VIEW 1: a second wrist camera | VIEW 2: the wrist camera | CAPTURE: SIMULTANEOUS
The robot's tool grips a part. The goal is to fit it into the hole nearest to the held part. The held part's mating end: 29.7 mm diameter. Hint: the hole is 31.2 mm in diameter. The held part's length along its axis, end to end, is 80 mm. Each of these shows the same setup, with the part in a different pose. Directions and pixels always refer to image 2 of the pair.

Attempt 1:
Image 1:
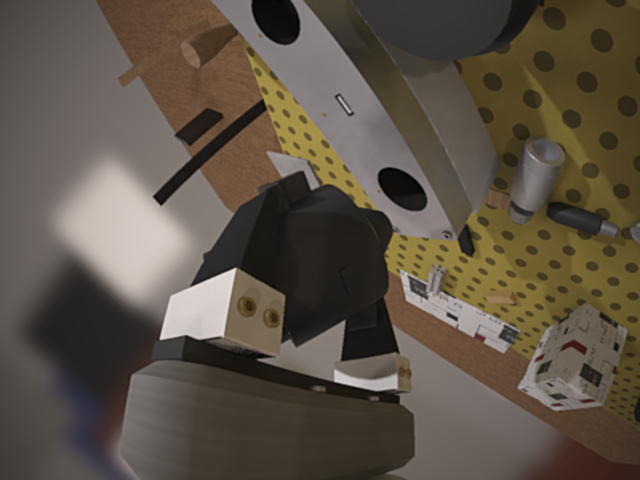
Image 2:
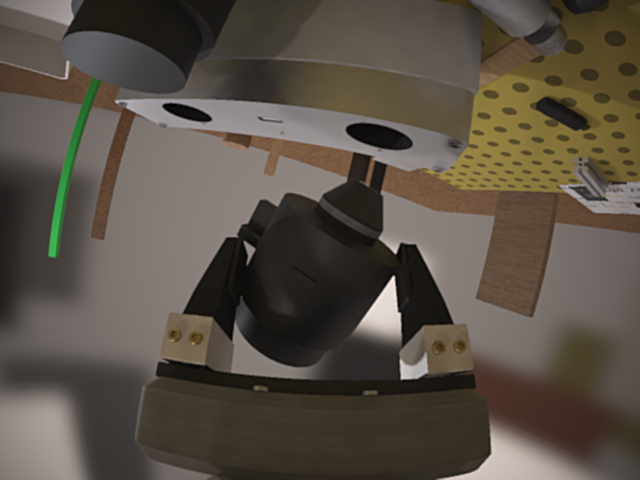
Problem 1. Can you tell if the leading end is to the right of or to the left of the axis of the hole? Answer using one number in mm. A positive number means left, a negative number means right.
-0.4

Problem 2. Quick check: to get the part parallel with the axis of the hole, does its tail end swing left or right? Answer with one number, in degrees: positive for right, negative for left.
+17.6

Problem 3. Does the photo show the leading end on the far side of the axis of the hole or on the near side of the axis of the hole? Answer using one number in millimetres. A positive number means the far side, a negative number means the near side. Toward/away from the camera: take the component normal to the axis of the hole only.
-5.0

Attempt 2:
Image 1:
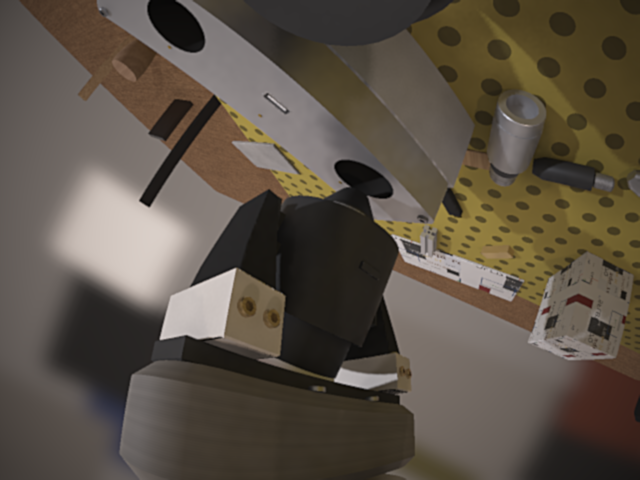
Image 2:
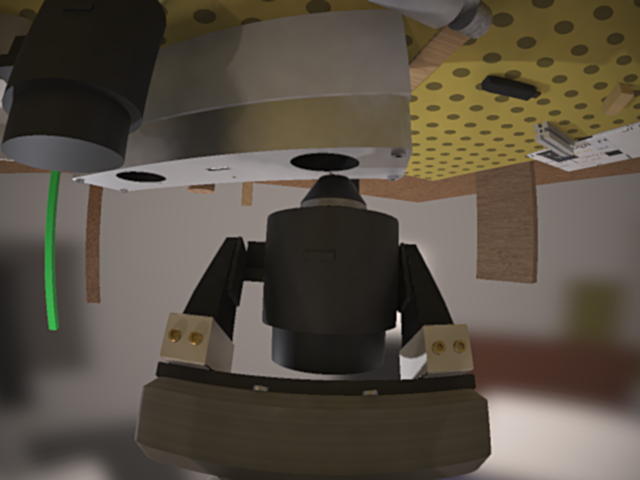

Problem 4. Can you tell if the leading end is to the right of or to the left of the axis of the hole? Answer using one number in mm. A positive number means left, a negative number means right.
-4.4

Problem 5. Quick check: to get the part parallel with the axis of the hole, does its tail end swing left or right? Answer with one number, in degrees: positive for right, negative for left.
+0.8

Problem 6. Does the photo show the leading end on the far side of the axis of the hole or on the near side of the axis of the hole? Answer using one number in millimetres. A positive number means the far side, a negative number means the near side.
+4.8

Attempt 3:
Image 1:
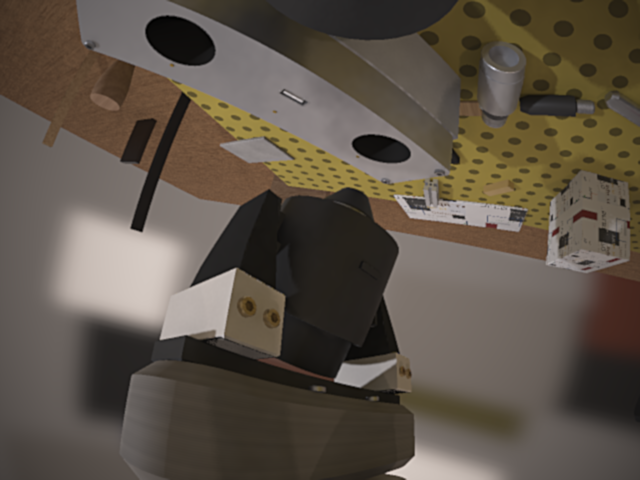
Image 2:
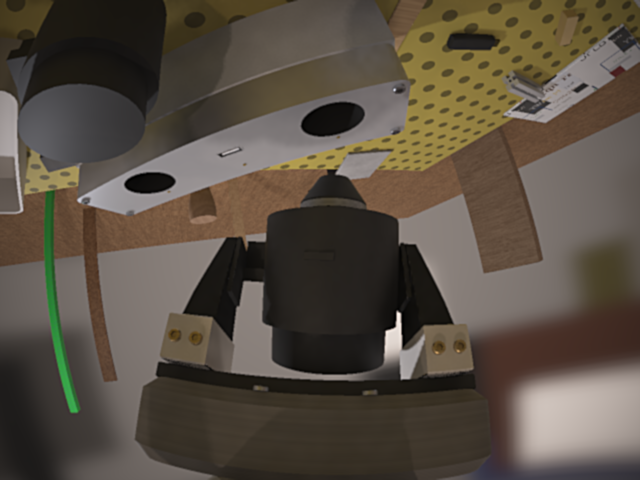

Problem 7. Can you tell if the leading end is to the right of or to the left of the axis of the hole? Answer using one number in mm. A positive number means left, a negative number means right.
+6.2

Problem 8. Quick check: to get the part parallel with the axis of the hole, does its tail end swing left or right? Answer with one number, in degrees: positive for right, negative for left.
+14.0

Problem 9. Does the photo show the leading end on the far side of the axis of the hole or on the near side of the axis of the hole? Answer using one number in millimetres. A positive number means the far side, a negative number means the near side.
+4.9

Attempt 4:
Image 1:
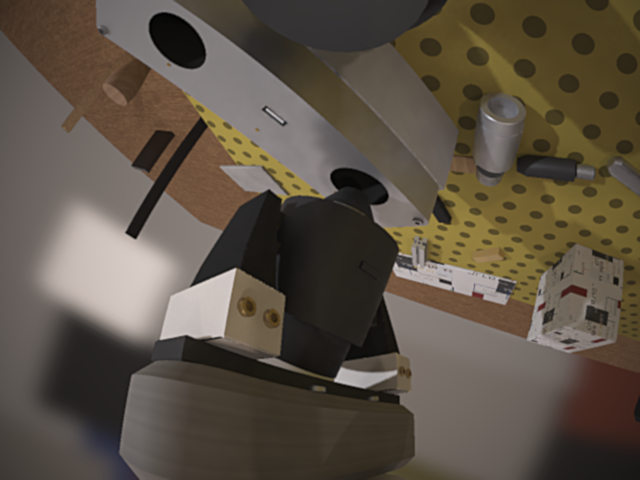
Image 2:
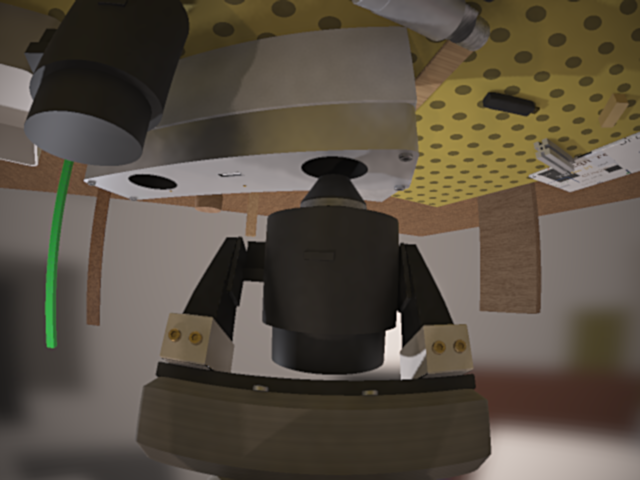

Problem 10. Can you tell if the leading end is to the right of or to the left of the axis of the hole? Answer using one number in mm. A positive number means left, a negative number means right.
0.0

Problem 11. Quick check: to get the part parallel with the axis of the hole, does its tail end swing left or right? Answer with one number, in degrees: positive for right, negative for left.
0.0

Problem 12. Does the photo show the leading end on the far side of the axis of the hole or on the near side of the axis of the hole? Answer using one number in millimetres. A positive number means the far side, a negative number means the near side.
0.0

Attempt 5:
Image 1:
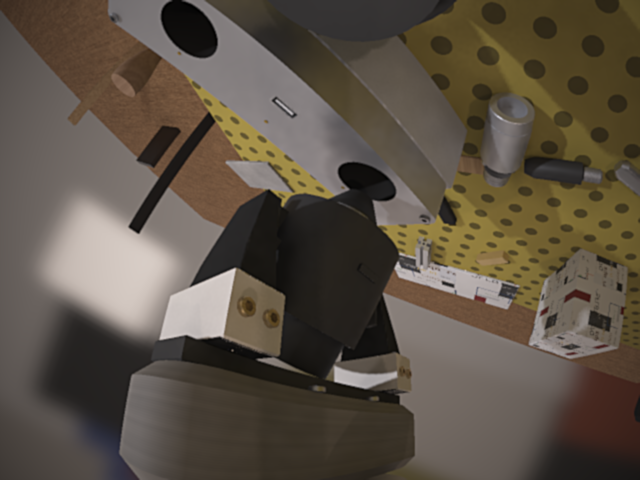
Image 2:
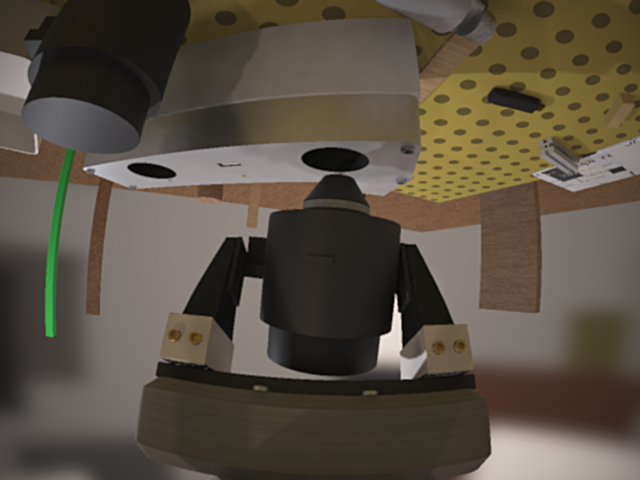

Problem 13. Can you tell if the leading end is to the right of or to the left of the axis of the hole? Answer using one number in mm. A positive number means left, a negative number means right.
-2.2

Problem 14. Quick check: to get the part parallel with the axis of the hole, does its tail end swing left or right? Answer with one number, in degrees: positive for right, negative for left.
+2.0

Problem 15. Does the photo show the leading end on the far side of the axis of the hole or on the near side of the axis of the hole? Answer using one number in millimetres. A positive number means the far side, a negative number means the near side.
+1.5
